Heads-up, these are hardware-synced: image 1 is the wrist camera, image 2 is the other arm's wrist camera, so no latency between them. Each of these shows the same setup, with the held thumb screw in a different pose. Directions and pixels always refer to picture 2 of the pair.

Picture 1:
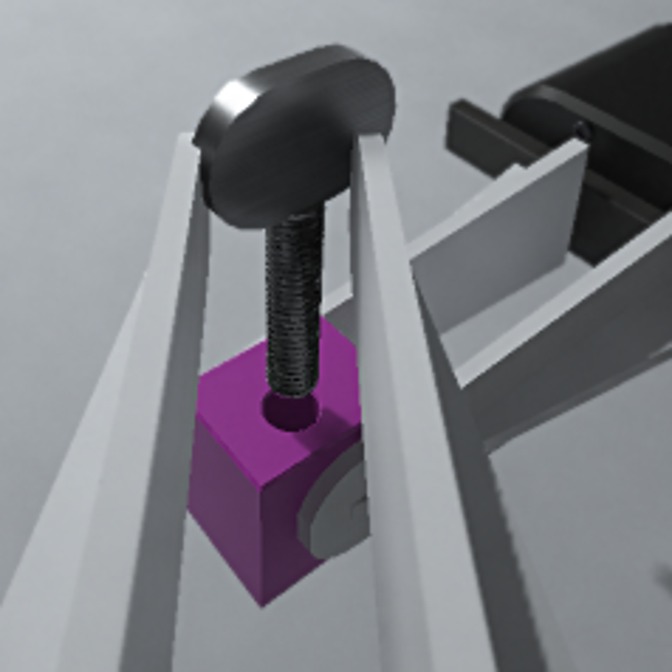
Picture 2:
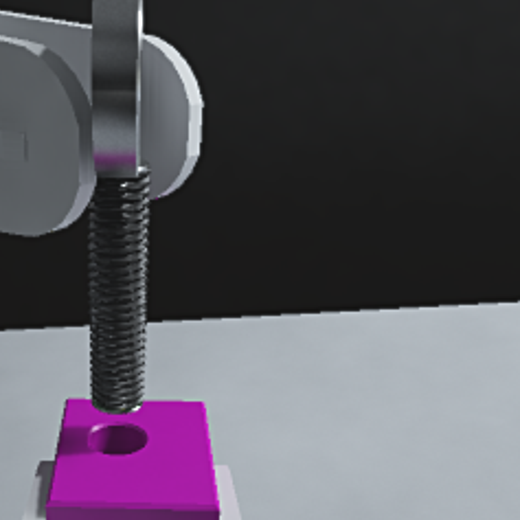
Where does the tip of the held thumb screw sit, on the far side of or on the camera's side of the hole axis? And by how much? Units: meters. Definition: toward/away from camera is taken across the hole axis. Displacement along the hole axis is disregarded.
0.0000 m
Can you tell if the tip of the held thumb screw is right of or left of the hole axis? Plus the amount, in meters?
0.0000 m
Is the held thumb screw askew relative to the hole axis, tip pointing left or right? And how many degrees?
0°
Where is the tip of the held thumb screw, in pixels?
(117, 402)
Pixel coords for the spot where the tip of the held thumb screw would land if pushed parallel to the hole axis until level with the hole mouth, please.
(117, 437)
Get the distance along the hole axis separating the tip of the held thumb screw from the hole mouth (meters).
0.0062

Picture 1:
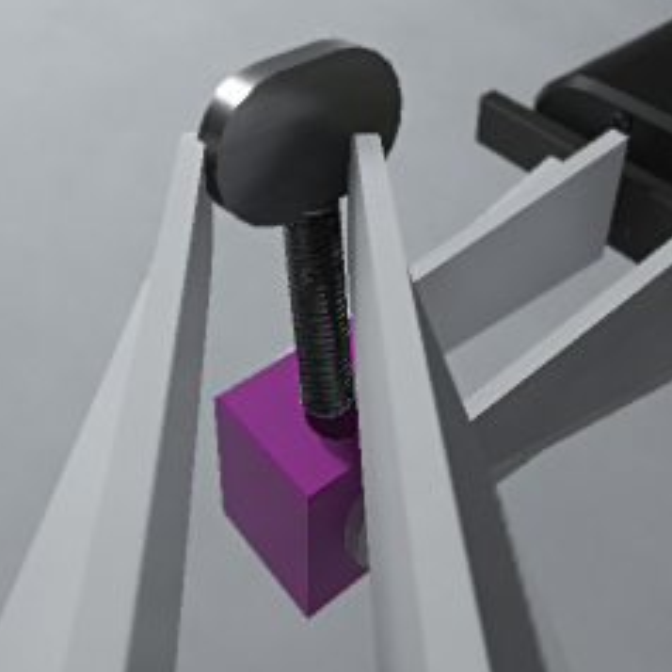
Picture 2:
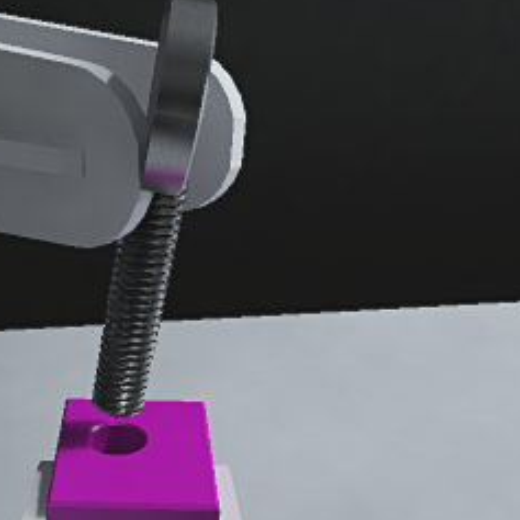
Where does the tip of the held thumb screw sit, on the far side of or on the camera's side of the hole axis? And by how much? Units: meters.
0.0018 m to the far side
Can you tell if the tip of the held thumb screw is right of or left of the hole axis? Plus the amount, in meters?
0.0001 m left
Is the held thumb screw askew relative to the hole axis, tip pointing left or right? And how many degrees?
9° left
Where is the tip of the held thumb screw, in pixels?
(116, 404)
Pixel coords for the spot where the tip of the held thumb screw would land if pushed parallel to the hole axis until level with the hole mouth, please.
(116, 431)
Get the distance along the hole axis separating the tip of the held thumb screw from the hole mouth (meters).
0.0047

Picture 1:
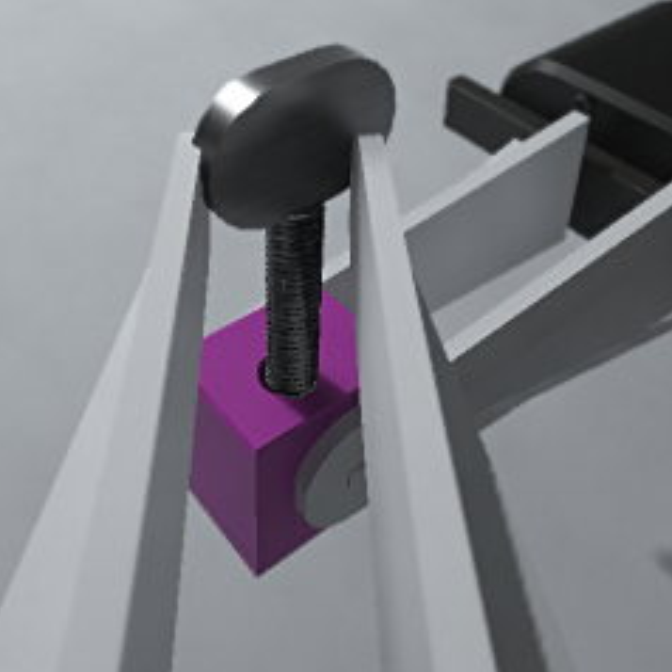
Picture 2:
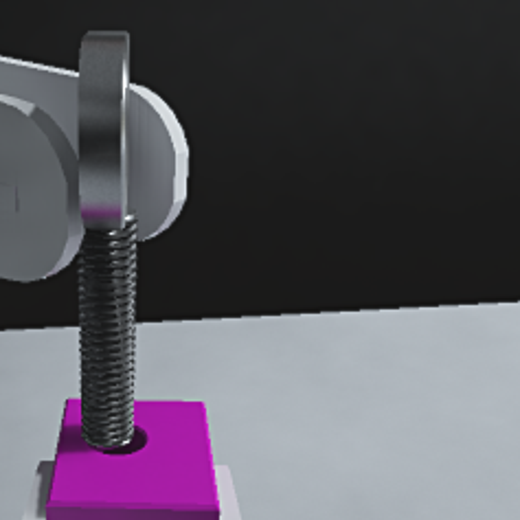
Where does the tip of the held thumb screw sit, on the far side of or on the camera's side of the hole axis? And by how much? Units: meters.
0.0004 m to the far side
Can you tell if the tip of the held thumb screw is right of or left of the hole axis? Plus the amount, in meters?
0.0015 m left
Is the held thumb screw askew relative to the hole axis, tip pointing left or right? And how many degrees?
0°
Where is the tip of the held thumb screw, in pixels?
(107, 435)
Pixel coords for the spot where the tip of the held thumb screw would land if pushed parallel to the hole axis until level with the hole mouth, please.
(107, 436)
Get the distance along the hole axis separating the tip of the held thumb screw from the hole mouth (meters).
0.0001

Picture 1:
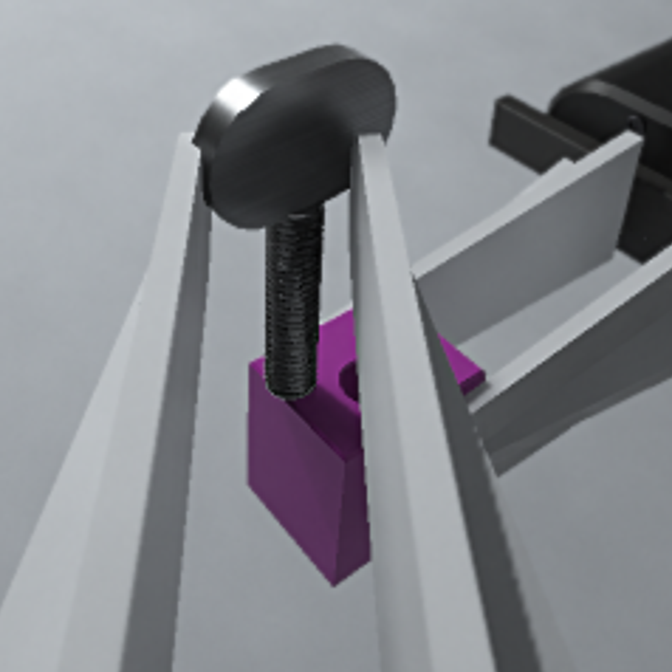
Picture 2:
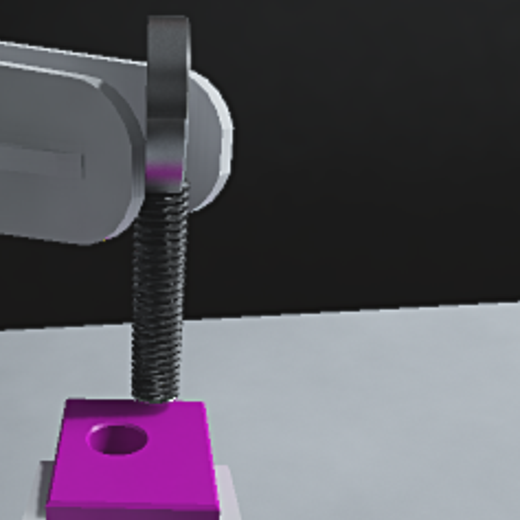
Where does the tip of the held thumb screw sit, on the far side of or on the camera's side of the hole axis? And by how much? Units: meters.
0.0108 m to the far side
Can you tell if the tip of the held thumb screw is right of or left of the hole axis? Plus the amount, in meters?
0.0058 m right
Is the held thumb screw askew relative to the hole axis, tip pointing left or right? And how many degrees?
0°
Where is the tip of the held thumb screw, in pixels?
(155, 394)
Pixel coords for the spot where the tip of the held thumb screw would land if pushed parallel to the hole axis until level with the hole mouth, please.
(154, 403)
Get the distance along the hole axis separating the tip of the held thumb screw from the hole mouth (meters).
0.0017
